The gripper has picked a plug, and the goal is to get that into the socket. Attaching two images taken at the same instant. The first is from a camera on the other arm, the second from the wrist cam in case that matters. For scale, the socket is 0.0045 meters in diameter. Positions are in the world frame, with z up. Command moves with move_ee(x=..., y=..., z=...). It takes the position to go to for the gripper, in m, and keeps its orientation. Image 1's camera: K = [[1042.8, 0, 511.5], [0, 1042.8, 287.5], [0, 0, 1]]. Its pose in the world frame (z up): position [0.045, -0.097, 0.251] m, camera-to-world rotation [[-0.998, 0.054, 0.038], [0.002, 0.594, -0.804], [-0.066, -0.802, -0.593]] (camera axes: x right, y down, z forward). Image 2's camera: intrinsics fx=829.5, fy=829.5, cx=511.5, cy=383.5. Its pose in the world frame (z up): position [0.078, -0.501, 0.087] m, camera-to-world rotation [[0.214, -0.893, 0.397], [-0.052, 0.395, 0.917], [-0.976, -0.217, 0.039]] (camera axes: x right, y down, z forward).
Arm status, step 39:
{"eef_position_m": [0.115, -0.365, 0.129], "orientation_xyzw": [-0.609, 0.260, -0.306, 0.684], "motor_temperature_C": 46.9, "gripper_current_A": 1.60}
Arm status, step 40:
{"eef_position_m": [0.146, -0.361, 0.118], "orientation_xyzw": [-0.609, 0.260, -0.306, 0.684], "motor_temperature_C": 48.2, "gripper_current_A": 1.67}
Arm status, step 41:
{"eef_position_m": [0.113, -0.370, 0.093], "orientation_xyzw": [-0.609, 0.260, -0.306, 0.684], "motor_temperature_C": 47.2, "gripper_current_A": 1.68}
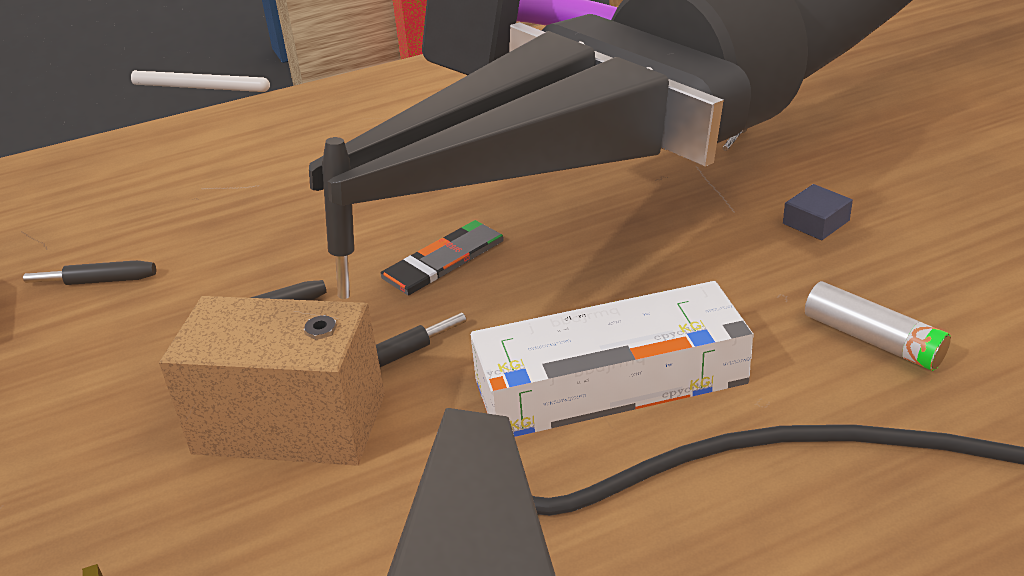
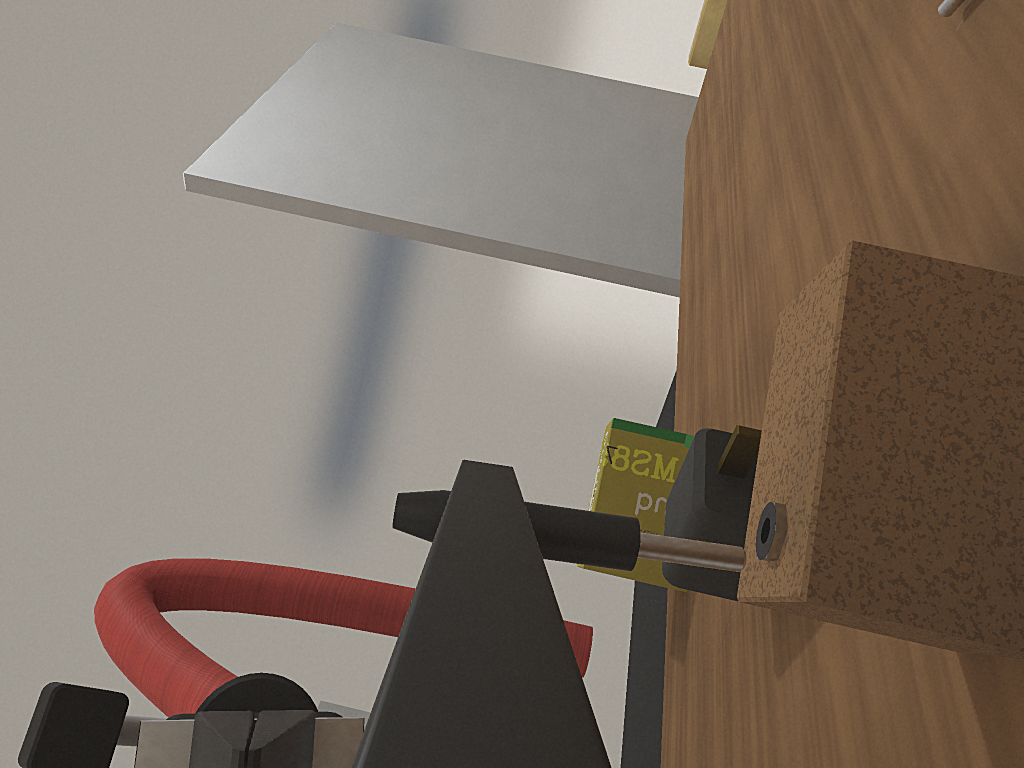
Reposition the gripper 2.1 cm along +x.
move_ee(x=0.134, y=-0.370, z=0.093)
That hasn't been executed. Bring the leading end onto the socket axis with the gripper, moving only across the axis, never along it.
move_ee(x=0.121, y=-0.363, z=0.093)
